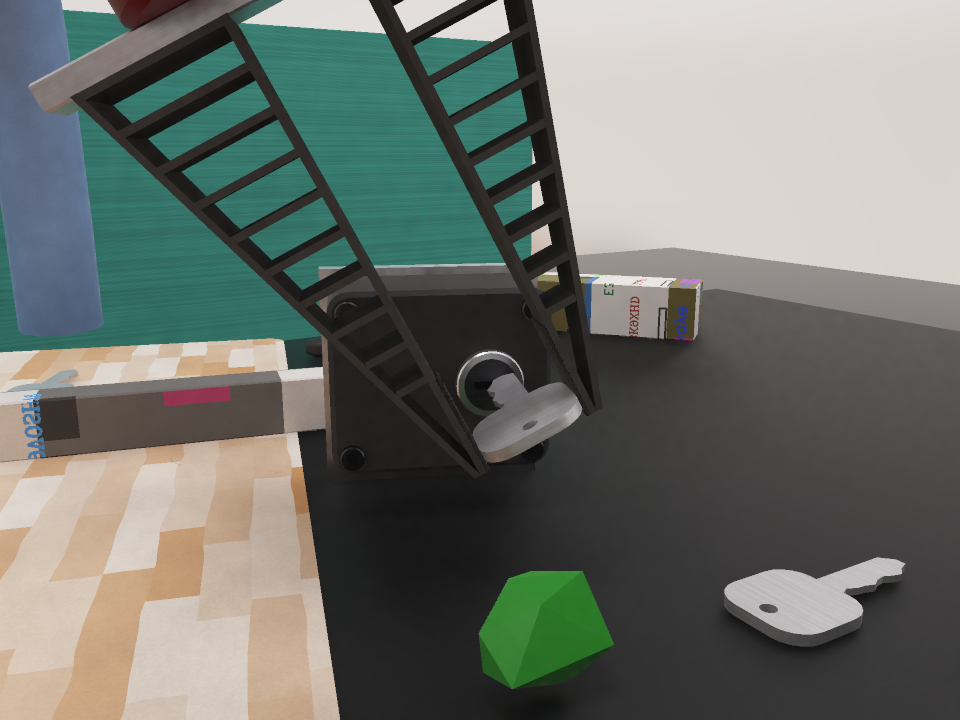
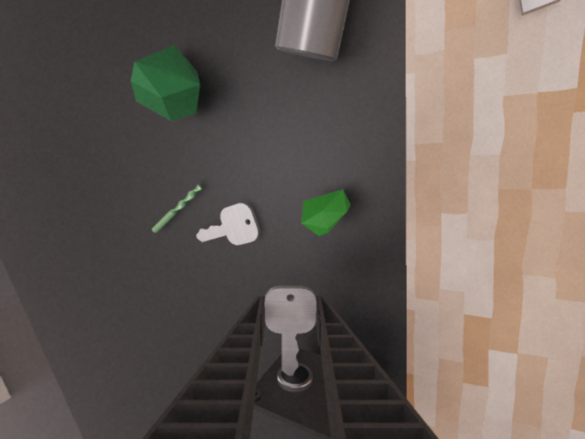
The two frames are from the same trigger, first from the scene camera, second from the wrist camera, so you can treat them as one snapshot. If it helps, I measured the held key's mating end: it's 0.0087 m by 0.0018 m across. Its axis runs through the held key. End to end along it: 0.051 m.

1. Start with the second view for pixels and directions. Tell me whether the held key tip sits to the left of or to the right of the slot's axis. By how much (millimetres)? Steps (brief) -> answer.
Tip at (290, 374), slot at (295, 374)
Gap along the axis ≈ 0.2 mm
Pushed straight in, it lands at (290, 374)
Its miss has a component of 4.7 px to the left
Scale that way ≈ 1.9 px/mm
Offset = 4.7 / 1.9 = 2.5 mm
=> Left, 2.5 mm

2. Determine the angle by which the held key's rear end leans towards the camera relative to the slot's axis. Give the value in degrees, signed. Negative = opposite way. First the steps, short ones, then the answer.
Tip at (290, 374)
50 mm back along its center line: (290, 289)
If it were straight, that would be at (290, 288)
The difference has a component of 0.8 px nearer to the camera
At about 0.97 px/mm, that's 0.8 / 0.97 = 0.8 mm
Its rear end leans asin(0.8 / 50) = 1° that way, so its tip points further from the camera
=> +1

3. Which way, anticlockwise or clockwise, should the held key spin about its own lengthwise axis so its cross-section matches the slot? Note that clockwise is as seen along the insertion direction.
Clockwise

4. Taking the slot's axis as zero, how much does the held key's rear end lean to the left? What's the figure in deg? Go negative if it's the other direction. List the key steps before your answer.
Tip at (290, 374)
50 mm back along its center line: (290, 289)
If it were straight, that would be at (290, 288)
The difference has a component of 0.3 px to the right
At about 2.06 px/mm, that's 0.3 / 2.06 = 0.1 mm
Its rear end leans asin(0.1 / 50) = 0° that way
=> 0
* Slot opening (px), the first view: (490, 385)
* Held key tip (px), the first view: (498, 380)
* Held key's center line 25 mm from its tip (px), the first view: (515, 405)
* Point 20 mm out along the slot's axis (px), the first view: (503, 405)
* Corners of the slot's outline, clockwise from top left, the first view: (474, 381), (507, 380), (507, 388), (474, 389)
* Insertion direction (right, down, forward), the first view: [-0.15, -0.24, 0.96]
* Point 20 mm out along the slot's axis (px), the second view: (295, 341)
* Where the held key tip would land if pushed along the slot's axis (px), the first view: (498, 380)
